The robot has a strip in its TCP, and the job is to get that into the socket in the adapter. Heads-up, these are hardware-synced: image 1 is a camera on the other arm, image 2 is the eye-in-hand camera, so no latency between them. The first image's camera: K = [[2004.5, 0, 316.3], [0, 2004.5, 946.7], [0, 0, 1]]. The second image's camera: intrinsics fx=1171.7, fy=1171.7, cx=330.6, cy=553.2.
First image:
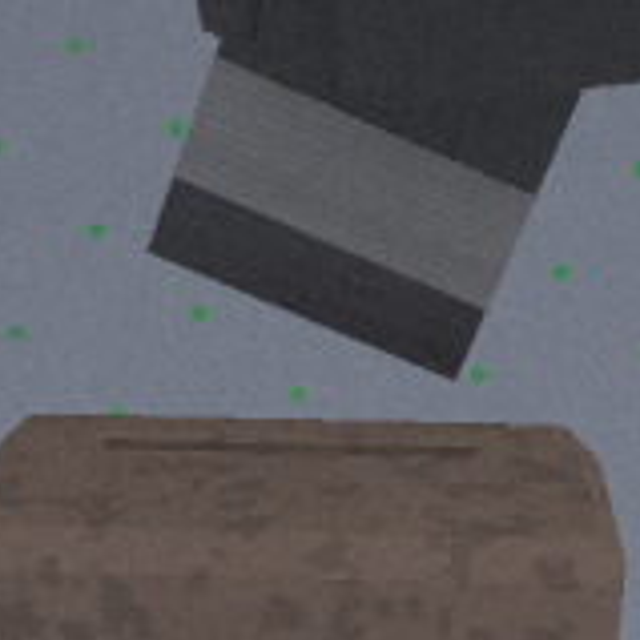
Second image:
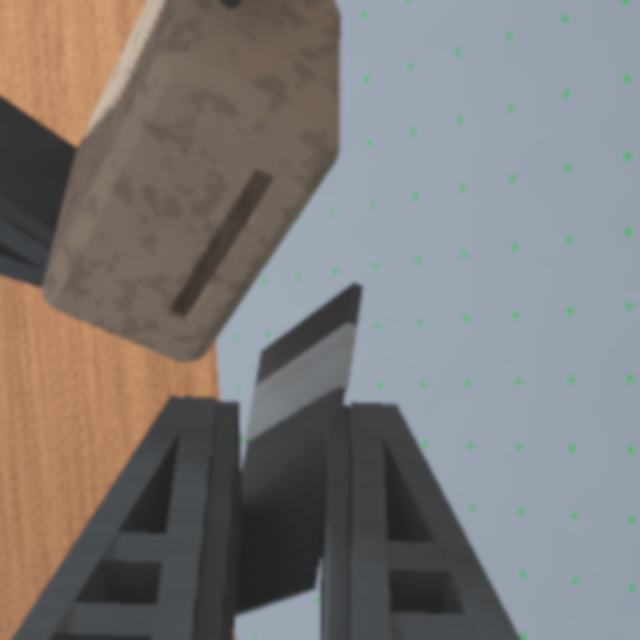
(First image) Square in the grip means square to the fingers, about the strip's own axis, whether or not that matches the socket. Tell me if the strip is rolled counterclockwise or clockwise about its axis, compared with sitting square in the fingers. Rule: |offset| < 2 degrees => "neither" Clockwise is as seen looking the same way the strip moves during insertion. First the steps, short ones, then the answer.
Across its tip, its midline runs from [147, 250] to [455, 379]
Square in the fingers, that would run from [158, 276] to [435, 351]
So it's rolled about 29° clockwise
So: clockwise
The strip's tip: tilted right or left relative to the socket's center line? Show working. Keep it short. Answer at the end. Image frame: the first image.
Tip at [303, 315]
10 mm back along its center line: [377, 126]
If it were straight, that would be at [306, 112]
The difference has a component of 72.3 px right
At about 20.2 px/mm, that's 72.3 / 20.2 = 3.6 mm
Its rear end leans asin(3.6 / 10) = 21° that way, so its tip points left
So: left
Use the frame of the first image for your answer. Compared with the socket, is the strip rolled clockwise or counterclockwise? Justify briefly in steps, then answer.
Across its tip, its midline runs from [147, 250] to [455, 379]
Matched to the socket, that would run from [146, 251] to [454, 377]
So it's rolled about 2° clockwise
So: clockwise
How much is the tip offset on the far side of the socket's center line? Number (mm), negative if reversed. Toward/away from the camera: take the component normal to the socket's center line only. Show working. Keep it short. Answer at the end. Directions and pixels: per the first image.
The first image: tip at [303, 315], socket at [288, 443]
The second image: tip at [308, 320], socket at [219, 250]
Let g be the gap along the axis, d the offset away from the first image's camera, and s the offset to the right in the first image
s ≈ 0.7 mm
In the first image it looks 6.5 mm out along the axis: 0.93 g + 0.36 d = 6.5
In the second image it looks 8.9 mm across the axis (right is positive): 0.94 d - 0.34 s = 8.9
Solving: g = 3.2 mm, d = 9.7 mm
So: 9.7
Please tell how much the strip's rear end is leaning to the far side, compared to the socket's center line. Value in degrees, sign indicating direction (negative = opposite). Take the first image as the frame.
3
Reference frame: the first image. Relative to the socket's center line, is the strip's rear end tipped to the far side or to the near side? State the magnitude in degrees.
far side, 3 degrees
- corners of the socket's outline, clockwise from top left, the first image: [106, 433], [471, 441], [473, 454], [103, 446]
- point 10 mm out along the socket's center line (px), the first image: [290, 235]
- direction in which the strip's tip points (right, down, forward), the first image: [-0.37, 0.79, 0.49]
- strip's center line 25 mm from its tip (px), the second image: [266, 576]
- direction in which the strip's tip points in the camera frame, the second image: [0.14, -0.94, 0.31]
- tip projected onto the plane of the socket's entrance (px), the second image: [309, 297]
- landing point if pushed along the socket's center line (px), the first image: [302, 376]
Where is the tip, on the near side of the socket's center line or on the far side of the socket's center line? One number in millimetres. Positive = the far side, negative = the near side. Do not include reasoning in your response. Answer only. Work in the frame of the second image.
4.5
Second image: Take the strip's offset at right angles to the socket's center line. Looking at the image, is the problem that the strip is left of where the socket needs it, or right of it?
It's right of it.
